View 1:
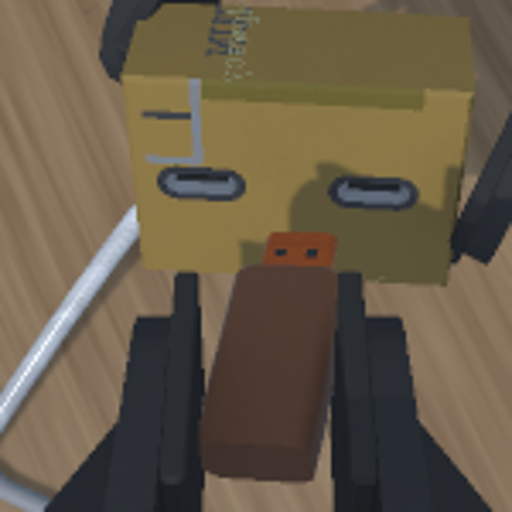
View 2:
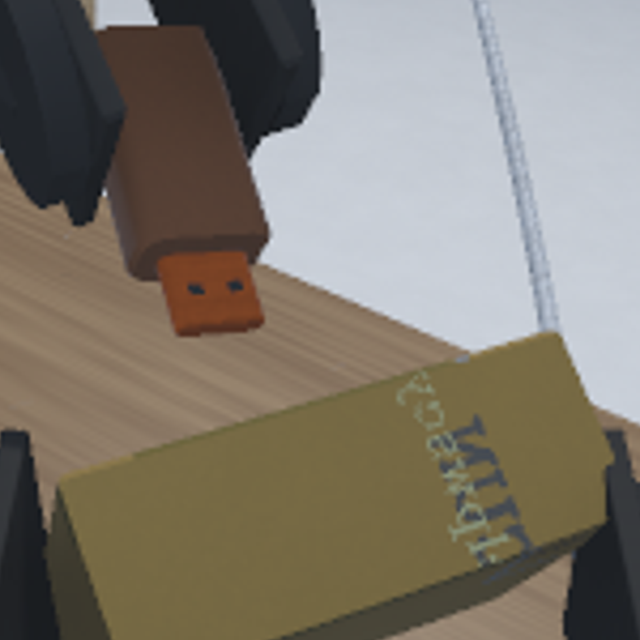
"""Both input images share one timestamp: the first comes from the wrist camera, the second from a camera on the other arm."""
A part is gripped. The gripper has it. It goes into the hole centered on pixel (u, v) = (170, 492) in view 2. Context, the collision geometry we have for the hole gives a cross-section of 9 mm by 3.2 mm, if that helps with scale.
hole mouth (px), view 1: [373, 193]
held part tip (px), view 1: [302, 237]
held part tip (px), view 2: [220, 328]
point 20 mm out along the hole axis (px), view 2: [95, 278]
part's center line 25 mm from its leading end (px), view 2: [153, 91]
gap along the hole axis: 11.5 mm
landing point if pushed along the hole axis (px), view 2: [267, 454]
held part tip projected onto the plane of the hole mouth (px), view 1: [308, 171]
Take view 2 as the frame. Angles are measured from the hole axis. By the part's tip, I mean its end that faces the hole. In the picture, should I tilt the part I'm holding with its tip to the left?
No
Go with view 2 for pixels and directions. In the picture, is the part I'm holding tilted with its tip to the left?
Yes
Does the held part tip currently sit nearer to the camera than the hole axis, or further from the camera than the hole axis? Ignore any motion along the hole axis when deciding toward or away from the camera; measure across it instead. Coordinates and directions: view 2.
nearer
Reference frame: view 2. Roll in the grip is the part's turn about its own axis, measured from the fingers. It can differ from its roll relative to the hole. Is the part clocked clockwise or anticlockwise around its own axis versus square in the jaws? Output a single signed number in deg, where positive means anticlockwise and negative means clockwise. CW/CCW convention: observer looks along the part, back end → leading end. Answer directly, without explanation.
12
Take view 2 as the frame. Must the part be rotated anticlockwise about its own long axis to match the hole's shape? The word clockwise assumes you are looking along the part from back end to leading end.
no
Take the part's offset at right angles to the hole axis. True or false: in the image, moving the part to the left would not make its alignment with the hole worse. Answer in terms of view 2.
True
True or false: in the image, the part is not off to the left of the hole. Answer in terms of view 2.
True
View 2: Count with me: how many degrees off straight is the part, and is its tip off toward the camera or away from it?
7 degrees, toward the camera.
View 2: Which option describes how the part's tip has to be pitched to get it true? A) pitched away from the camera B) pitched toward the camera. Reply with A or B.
A
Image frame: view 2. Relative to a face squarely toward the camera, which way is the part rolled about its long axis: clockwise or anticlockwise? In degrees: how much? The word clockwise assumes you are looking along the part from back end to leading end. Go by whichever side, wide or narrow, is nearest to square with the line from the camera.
anticlockwise, 25 degrees
